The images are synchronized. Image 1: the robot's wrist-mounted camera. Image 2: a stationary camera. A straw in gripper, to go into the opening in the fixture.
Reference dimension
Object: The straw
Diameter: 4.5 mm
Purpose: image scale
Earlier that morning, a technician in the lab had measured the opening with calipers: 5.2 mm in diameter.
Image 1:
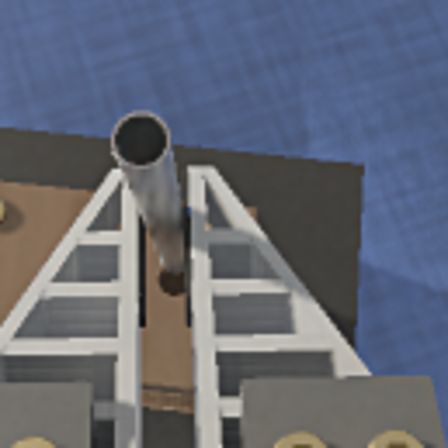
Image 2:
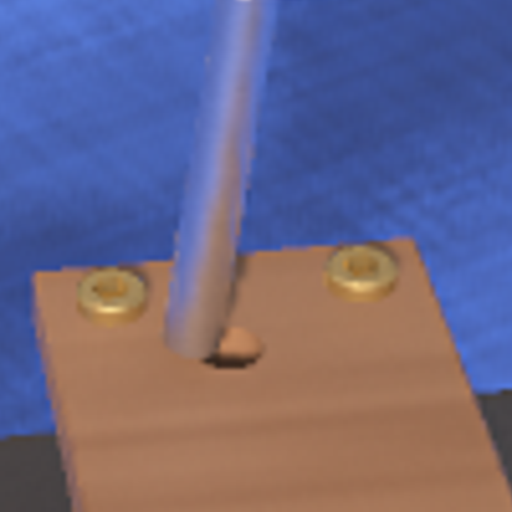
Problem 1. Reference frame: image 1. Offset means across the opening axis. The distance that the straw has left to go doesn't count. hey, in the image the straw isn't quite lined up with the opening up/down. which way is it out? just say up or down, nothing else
up
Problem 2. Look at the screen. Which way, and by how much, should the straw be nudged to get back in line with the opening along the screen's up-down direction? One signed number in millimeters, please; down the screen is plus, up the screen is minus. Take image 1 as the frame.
+3.0 mm
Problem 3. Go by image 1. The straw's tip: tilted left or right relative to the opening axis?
Right
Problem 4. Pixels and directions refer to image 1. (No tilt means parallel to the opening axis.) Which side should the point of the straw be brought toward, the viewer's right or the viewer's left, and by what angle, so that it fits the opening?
The viewer's left, 2.2°
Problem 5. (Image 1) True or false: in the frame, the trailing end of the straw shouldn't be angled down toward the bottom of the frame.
True
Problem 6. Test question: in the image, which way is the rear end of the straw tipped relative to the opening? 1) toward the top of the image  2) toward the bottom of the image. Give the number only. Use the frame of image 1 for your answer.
2
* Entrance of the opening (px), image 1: (174, 280)
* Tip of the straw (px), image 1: (175, 260)
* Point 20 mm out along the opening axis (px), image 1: (175, 247)
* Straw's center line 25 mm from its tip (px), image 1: (169, 238)
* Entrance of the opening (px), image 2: (229, 348)
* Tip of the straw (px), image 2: (191, 339)
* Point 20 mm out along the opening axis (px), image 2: (228, 130)
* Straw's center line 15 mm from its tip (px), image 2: (217, 178)
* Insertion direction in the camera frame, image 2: [0.07, 0.86, 0.50]
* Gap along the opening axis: 1.3 mm
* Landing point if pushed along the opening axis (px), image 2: (191, 353)
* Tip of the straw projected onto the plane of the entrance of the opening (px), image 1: (175, 262)
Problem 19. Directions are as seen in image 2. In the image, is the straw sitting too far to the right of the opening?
No
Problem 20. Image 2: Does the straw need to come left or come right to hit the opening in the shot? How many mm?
Right, 2.9 mm
